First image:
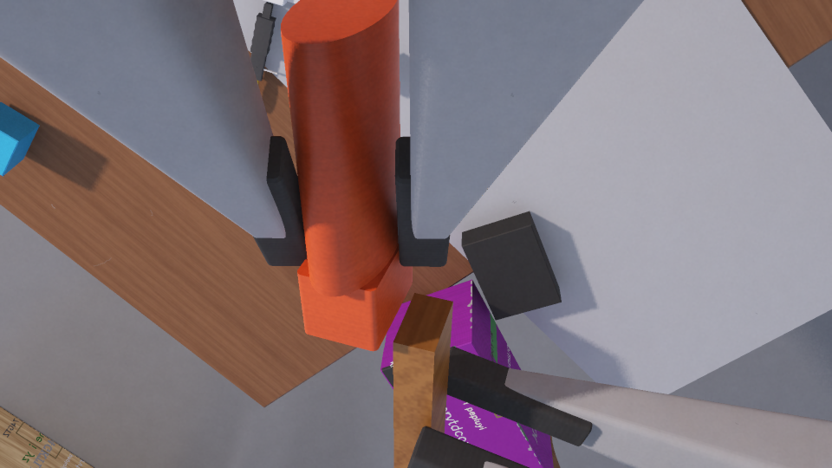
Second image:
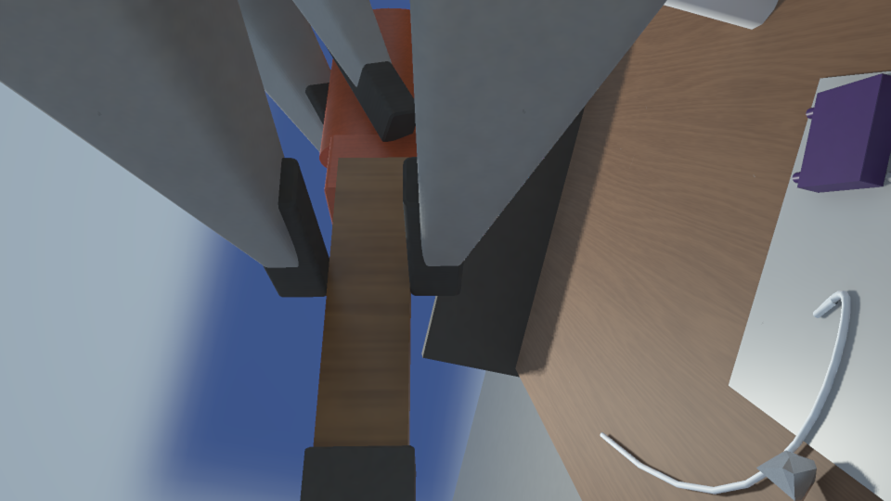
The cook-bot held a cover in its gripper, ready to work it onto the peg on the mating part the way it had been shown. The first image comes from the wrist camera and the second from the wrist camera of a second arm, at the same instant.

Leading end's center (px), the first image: x=360, y=306
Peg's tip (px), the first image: x=424, y=321
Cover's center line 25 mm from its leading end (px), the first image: x=354, y=208
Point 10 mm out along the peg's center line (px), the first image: x=425, y=285
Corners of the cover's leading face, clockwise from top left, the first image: x=346, y=266, x=413, y=281, x=376, y=353, x=303, y=334
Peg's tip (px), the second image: x=376, y=171
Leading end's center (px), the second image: x=378, y=211
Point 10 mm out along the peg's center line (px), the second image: x=377, y=136
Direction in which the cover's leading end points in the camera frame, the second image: [0.00, 0.80, -0.60]
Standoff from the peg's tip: 0.4 mm
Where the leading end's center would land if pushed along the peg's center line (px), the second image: x=378, y=212
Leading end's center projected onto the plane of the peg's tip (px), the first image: x=360, y=308

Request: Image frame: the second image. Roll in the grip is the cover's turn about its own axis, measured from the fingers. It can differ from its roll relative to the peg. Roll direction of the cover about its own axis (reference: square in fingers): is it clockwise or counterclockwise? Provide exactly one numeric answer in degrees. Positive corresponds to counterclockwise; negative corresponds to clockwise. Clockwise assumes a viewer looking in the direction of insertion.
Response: -19

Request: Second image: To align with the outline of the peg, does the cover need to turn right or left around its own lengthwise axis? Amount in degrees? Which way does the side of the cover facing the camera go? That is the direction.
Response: 2° right

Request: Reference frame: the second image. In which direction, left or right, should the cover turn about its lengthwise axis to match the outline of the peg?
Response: Right

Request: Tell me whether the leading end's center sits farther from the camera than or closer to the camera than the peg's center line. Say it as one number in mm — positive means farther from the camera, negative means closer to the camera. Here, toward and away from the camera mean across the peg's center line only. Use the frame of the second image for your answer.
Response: +13.5

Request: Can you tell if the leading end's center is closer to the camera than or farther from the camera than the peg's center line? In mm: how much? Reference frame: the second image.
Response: 13.5 mm farther

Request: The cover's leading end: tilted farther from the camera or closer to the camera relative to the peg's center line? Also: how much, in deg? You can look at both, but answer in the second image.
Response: 1° closer

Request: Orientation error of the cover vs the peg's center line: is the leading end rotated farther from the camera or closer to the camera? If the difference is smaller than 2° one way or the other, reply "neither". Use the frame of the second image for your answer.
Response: neither

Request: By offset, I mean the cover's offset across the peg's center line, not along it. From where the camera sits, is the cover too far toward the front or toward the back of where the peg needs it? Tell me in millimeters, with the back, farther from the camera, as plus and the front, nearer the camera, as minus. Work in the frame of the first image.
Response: +3.9 mm

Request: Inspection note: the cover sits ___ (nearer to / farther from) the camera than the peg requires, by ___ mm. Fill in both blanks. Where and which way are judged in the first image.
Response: Farther from, 3.9 mm
